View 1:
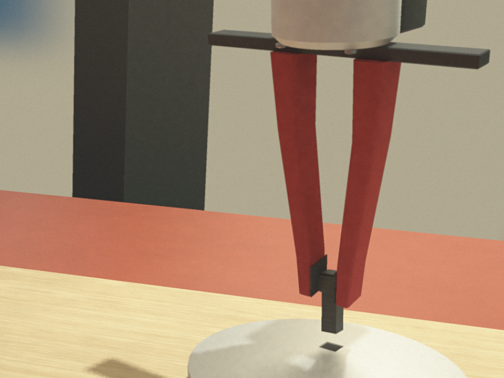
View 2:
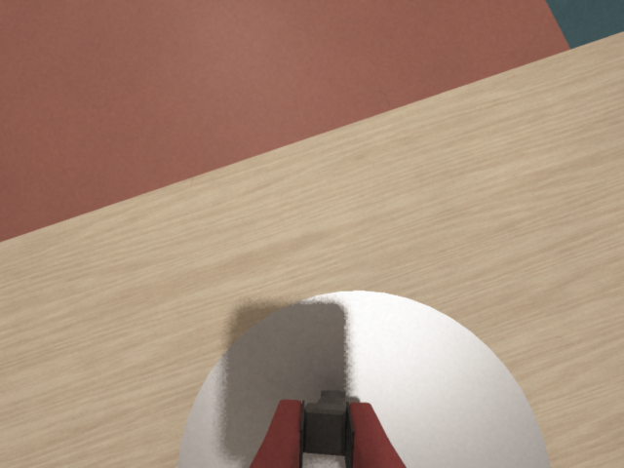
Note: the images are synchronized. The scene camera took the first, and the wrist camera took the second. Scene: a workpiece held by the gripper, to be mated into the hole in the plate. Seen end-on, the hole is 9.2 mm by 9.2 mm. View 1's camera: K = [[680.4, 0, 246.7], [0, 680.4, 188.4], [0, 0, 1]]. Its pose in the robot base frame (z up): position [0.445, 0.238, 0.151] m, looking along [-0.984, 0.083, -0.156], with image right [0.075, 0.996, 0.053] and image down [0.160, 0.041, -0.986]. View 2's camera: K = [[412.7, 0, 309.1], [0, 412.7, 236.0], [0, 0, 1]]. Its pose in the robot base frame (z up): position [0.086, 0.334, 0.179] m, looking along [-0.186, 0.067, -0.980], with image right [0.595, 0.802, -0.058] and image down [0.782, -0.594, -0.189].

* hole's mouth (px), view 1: (331, 346)
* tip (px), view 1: (332, 330)
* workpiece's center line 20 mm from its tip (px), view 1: (332, 293)
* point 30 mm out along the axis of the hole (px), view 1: (335, 291)
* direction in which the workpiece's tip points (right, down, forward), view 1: [0.00, 0.99, 0.10]
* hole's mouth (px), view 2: (332, 404)
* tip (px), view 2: (332, 409)
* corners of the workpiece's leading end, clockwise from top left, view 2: (321, 396), (345, 397), (344, 423), (320, 421)
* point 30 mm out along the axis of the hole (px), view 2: (332, 425)
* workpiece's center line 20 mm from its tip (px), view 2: (327, 423)
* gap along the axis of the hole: 9 mm
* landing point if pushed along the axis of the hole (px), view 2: (332, 404)
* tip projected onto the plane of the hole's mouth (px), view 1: (331, 346)
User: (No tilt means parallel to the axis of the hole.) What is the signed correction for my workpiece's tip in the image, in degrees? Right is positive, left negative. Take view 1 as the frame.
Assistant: -3.7°
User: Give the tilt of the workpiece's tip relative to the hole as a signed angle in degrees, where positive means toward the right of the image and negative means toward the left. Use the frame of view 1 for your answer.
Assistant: +3.7°
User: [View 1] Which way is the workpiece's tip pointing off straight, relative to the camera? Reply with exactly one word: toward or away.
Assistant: toward
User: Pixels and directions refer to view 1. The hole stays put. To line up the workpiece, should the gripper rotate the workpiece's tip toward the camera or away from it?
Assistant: Rotate the tip 2.6° away from the camera.
